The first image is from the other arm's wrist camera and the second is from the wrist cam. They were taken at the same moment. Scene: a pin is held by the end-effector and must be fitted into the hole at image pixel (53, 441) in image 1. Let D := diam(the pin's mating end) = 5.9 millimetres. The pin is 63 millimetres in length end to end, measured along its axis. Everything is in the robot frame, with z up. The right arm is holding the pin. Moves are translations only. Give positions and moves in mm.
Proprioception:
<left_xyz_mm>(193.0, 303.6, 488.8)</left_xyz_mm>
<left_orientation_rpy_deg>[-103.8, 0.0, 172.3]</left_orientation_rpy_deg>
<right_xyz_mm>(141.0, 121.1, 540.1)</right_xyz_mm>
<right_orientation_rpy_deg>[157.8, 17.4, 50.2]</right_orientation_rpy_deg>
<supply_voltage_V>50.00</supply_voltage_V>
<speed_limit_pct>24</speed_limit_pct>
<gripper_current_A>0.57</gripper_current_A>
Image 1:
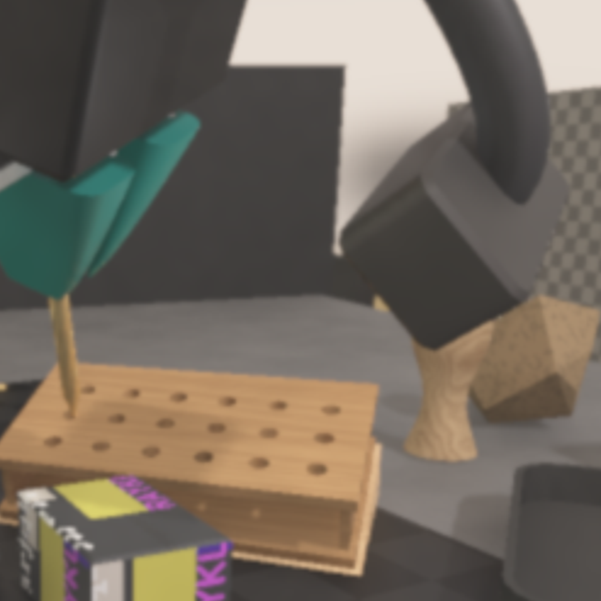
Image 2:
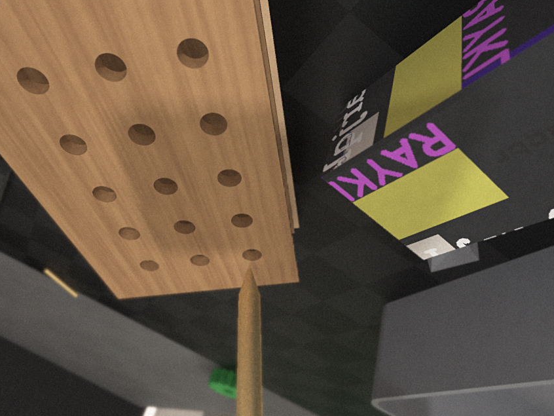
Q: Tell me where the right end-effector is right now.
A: (141.0, 121.1, 540.1)

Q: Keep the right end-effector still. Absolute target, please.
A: (141.0, 121.1, 540.1)

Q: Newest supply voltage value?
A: 50.00 V
